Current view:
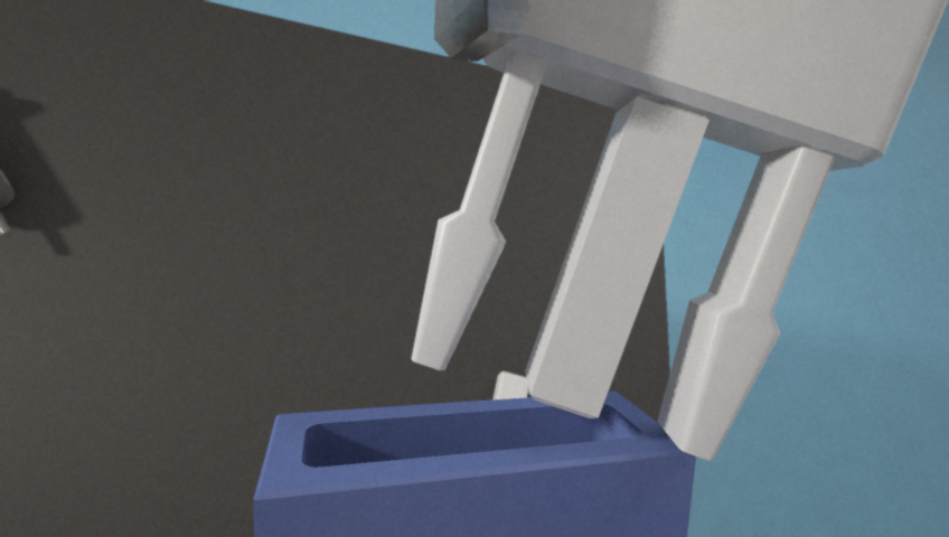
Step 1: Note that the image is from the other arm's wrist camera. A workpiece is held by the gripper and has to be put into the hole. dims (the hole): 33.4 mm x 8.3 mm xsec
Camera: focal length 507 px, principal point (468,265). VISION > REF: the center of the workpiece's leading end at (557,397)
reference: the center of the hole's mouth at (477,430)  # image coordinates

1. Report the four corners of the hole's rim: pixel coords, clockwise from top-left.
(306,424), (607,402), (648,436), (299,469)

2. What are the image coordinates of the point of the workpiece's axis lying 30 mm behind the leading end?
(666,95)

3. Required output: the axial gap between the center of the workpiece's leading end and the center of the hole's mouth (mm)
4.2 mm

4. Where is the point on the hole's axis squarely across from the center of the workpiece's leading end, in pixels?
(479,390)

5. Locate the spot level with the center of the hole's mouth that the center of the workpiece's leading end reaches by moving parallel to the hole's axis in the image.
(554,437)

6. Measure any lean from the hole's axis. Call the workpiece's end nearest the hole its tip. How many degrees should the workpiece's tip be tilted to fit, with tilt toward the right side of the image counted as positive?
16°

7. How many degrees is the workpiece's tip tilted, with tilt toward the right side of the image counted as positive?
-16°

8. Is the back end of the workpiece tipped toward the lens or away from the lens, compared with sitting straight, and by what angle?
Away from the lens, 4°

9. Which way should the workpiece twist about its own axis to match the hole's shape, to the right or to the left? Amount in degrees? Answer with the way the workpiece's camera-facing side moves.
Right, 17°

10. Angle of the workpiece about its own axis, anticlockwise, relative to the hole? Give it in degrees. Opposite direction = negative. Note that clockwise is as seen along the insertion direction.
-17
